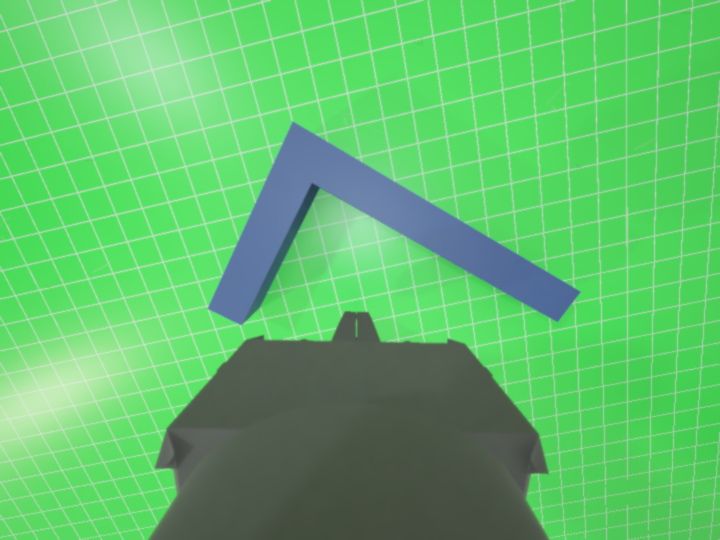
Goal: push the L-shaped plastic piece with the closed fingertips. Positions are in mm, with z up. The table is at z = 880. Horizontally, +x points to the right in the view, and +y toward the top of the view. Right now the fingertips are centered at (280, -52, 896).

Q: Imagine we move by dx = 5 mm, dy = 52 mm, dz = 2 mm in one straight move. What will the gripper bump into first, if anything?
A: The L-shaped plastic piece

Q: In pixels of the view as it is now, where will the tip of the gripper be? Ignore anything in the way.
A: (366, 223)

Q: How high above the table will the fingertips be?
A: 18 mm

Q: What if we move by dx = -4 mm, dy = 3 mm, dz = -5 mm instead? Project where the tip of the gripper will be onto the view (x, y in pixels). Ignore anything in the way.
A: (348, 312)
